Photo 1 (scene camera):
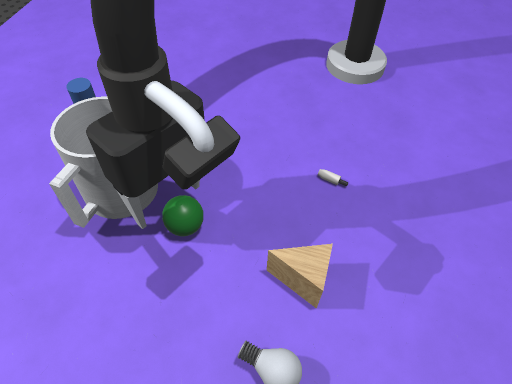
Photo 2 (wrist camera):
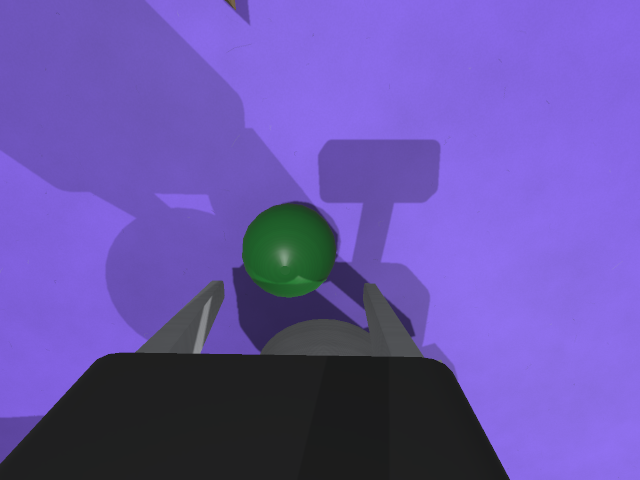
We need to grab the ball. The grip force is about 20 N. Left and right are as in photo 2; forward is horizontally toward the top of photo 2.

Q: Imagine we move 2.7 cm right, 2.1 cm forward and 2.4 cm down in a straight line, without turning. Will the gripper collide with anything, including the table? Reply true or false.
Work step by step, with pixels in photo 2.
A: Path of the gripper's tip: [294, 290] to [348, 232]
Height above the table: 2.4 cm to 0.0 cm
After 1.7 cm, a finger hits the ball at [245, 260].
Answer: true
